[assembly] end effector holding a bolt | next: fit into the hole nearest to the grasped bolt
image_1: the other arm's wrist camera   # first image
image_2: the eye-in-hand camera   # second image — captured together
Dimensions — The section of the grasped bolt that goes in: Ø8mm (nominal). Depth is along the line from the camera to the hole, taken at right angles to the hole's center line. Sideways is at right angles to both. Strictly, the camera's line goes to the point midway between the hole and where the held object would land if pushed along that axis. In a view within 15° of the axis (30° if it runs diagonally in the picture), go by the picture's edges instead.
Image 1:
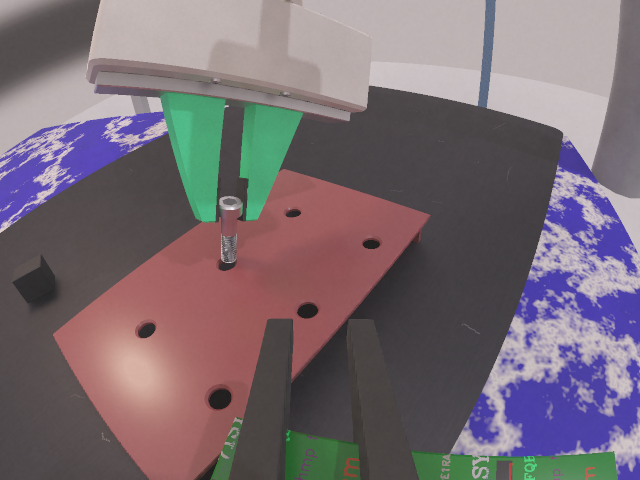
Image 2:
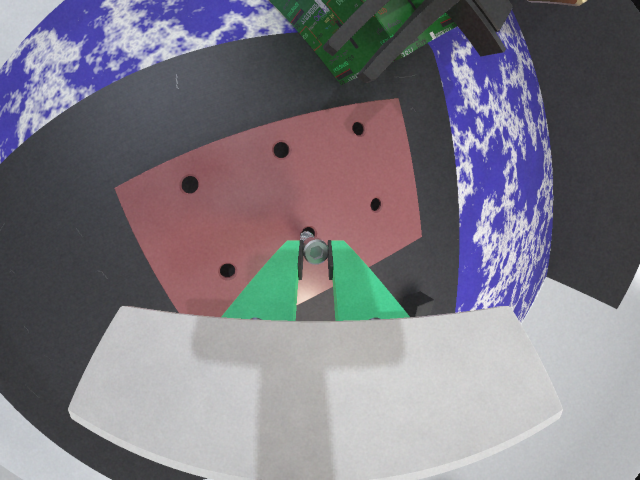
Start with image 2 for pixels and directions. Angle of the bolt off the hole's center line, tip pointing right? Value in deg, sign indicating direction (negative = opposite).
13
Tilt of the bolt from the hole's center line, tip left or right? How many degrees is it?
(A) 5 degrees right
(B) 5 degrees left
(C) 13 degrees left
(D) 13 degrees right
D
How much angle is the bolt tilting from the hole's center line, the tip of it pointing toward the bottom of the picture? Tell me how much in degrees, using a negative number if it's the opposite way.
4
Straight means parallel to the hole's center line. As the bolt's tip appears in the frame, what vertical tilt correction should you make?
Tip tilted up
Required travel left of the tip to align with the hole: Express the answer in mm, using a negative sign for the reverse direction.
-2.0
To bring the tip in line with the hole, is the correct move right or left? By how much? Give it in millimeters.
right, 2.0 mm
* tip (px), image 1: (228, 258)
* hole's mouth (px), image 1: (226, 263)
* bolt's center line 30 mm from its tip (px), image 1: (229, 207)
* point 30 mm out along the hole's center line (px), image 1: (211, 214)
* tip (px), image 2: (306, 237)
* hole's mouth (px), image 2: (308, 234)
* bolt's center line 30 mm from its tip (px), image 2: (315, 251)
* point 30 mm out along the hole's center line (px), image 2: (332, 250)
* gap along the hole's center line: 1.0 mm
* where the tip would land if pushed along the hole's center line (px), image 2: (305, 237)
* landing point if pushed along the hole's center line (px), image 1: (229, 260)
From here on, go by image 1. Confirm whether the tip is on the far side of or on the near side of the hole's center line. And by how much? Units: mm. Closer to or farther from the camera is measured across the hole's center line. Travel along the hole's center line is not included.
far side, 1.5 mm
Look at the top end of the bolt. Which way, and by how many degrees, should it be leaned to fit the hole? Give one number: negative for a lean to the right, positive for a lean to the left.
+14°
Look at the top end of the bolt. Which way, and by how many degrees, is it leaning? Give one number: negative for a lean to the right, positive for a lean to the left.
-14°
